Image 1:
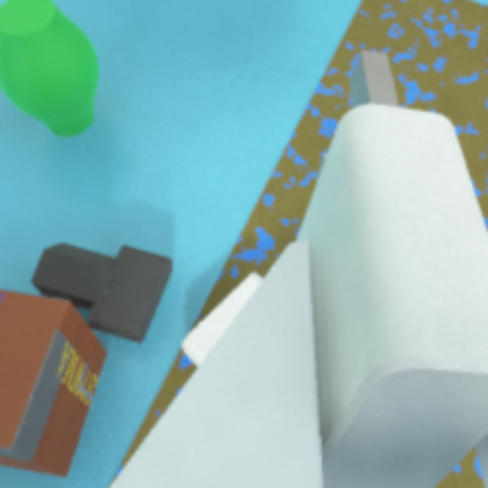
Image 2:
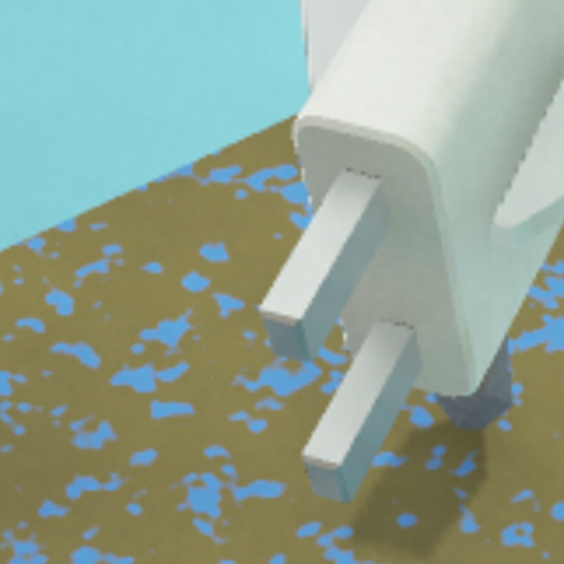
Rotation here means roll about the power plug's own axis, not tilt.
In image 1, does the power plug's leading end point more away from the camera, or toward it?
Away
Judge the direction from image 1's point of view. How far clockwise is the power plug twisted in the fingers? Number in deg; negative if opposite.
+12
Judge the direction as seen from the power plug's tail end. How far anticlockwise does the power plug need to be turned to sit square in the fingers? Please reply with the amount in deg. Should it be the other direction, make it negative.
+12
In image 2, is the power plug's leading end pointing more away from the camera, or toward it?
Toward
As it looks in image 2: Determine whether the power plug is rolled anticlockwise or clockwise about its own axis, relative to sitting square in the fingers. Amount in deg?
Anticlockwise, 12°
